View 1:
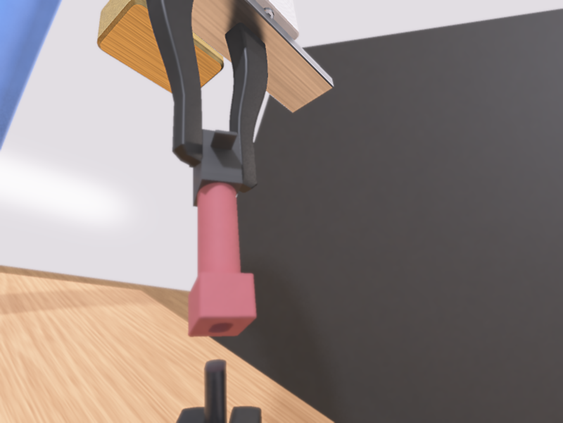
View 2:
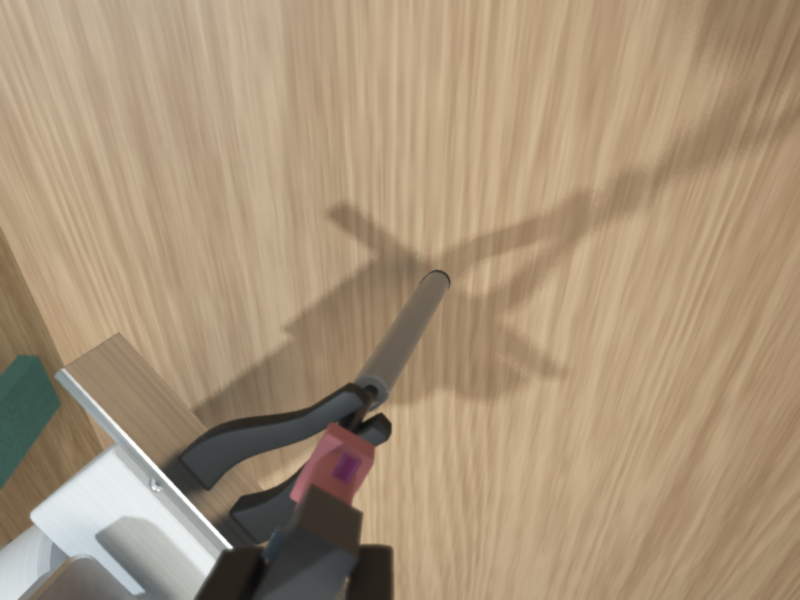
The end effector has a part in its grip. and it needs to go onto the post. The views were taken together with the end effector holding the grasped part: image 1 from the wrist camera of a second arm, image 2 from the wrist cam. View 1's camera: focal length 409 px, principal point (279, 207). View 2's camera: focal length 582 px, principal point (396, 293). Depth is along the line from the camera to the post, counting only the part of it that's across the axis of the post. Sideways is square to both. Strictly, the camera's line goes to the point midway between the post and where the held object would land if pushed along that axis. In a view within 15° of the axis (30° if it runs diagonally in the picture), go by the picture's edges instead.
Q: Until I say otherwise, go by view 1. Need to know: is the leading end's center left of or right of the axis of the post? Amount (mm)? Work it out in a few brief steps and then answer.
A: Leading end at (220, 327), post at (215, 365)
Gap along the axis ≈ 6.4 mm
Pushed straight on, it lands at (221, 357)
Its miss has a component of 5.8 px right
Scale that way ≈ 4.77 px/mm
Offset = 5.8 / 4.77 = 1.2 mm
Answer: right, 1.2 mm

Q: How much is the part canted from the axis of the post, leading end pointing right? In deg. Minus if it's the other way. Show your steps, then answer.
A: Leading end at (220, 327)
30 mm back along its center line: (217, 209)
If it were straight, that would be at (218, 192)
The difference has a component of 1.6 px left
At about 4.2 px/mm, that's 1.6 / 4.2 = 0.4 mm
Its back end leans asin(0.4 / 30) = 1° that way, so its leading end points right
Answer: 1

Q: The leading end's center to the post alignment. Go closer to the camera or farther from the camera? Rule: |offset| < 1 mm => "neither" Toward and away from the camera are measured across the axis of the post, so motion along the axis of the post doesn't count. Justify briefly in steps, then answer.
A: View 1: leading end at (220, 327), post at (215, 365)
View 2: leading end at (336, 463), post at (330, 454)
Let g be the gap along the axis, d the offset away from view 1's camera, and s the offset to the right in view 1
s ≈ 1.2 mm
In view 1 it looks 7.6 mm out along the axis: 0.96 g + 0.28 d = 7.6
In view 2 it looks 1.0 mm out along the axis: 0.69 g - 0.71 d + 0.16 s = 1.0
Solving: g = 6.4 mm, d = 5.1 mm
Answer: closer

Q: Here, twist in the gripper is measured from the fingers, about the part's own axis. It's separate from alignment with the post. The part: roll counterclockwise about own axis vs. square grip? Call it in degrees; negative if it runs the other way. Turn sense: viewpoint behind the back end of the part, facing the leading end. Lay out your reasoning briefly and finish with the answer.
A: Across its leading end, its midline runs from (193, 328) to (247, 327)
Square in the fingers, that would run from (199, 324) to (239, 331)
So it's rolled about 31° clockwise
Answer: -31

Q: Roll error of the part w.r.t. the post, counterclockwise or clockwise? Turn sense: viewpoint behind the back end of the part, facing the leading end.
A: counterclockwise

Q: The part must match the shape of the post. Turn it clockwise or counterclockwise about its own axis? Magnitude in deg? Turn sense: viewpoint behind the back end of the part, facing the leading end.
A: clockwise, 16 degrees

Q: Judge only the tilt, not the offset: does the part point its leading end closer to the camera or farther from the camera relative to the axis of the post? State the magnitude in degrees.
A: closer, 25 degrees

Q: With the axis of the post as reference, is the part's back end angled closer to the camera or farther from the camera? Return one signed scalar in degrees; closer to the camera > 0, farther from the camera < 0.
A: -25
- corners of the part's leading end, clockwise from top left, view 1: (199, 318), (257, 317), (238, 335), (187, 337)
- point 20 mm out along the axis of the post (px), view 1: (214, 267)
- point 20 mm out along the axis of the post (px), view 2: (294, 512)
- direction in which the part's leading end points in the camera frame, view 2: [-0.01, -0.05, 1.00]
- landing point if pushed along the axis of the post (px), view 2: (346, 446)
